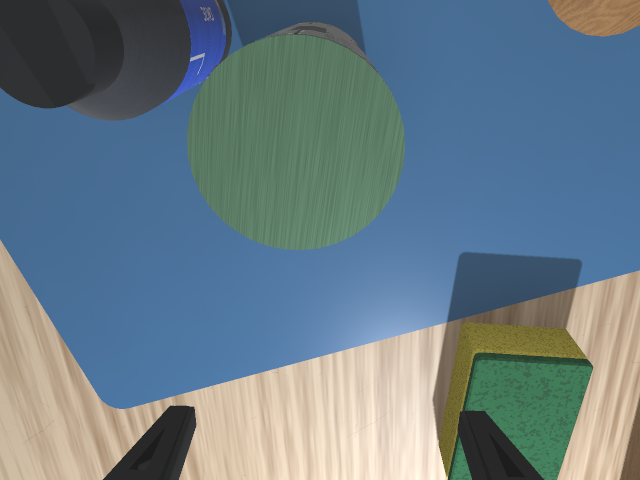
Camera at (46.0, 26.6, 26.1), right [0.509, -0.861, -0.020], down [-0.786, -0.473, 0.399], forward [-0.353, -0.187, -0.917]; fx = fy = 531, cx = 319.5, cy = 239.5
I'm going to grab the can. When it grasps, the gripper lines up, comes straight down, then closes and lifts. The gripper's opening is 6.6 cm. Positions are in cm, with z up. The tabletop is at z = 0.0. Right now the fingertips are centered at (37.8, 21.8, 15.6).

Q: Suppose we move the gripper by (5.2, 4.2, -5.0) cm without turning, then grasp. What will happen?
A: It's held firmly, and lifts cleanly.
